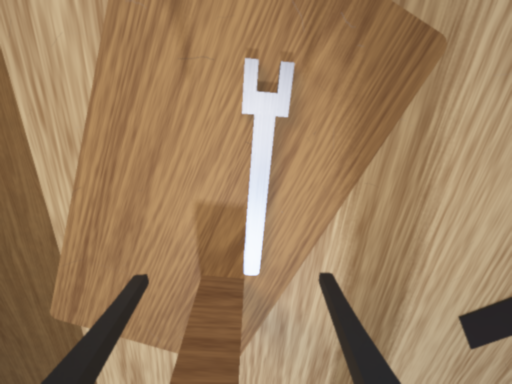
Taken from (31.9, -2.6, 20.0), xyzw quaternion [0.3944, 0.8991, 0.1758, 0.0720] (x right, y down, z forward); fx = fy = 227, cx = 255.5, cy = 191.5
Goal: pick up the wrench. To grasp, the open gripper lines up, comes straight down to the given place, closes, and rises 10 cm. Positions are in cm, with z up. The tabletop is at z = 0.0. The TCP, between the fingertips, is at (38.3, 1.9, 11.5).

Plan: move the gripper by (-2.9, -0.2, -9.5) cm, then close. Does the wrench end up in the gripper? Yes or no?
No

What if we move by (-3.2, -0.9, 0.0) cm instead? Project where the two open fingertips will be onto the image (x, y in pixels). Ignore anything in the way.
(172, 223) and (361, 222)

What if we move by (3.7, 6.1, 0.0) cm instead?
(202, 369) and (339, 368)

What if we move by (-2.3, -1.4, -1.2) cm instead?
(159, 217) and (329, 215)

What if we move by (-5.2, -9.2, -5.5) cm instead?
(99, 54) and (251, 53)
